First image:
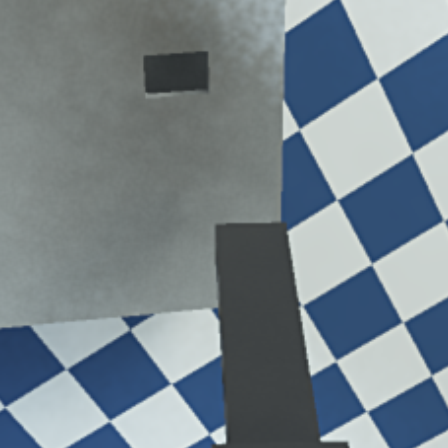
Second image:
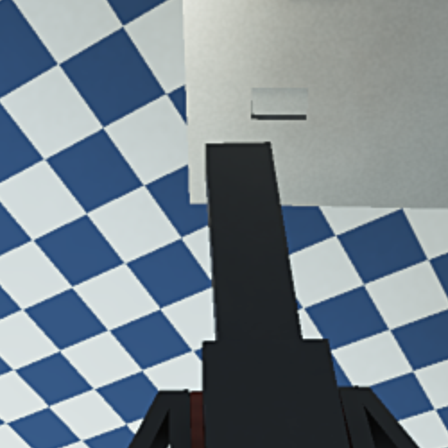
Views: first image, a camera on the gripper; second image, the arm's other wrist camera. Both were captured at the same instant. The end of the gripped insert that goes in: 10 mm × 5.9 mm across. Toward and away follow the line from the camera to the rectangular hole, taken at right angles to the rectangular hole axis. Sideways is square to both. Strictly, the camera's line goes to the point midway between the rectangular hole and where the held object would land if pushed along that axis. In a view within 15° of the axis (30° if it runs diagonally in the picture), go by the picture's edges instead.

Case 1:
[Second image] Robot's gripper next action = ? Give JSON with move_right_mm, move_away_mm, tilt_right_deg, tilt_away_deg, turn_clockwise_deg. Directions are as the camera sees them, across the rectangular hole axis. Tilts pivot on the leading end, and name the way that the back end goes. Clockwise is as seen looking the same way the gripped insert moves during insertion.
{"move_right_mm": 6.4, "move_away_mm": 11.2, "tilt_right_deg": -6, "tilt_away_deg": 4, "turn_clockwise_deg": -1}
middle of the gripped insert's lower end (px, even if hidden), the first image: (250, 240)
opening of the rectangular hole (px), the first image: (176, 74)
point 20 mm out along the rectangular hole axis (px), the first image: (191, 118)
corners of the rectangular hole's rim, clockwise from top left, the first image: (142, 55), (208, 50), (209, 93), (145, 98)
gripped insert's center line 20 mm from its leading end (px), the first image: (258, 318)
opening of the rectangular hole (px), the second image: (279, 104)
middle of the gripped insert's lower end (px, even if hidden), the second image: (237, 159)
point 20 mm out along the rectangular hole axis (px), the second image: (276, 162)
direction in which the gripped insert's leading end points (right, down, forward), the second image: [-0.01, -0.71, 0.70]
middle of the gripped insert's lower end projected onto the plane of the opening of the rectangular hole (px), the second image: (248, 44)
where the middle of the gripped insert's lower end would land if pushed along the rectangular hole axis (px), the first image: (214, 143)
